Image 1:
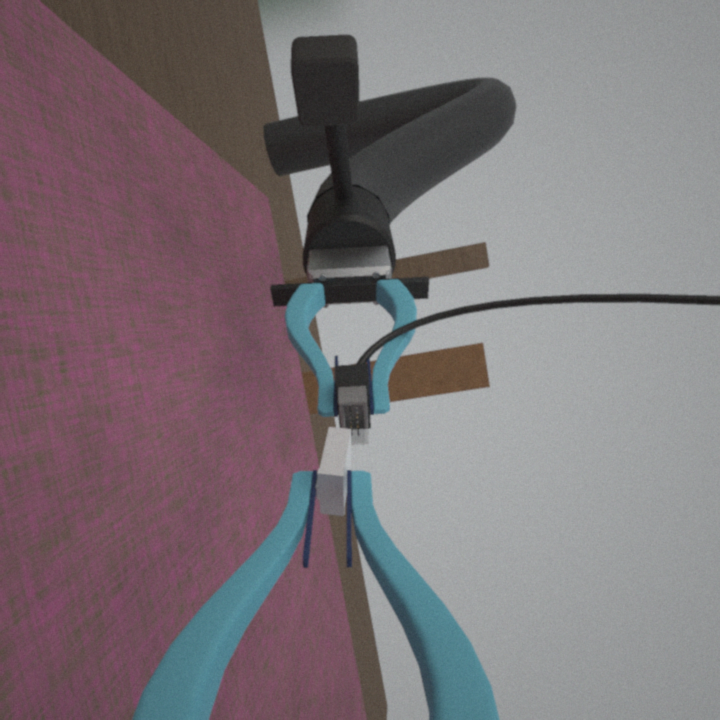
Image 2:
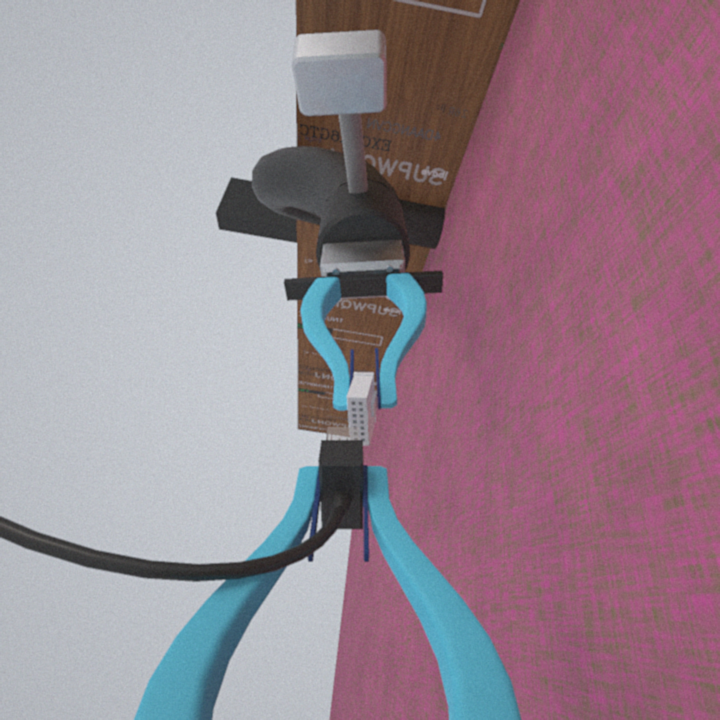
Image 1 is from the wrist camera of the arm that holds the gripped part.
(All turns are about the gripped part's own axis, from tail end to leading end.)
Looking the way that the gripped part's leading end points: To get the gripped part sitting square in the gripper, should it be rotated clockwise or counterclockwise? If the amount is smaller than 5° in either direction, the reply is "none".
none
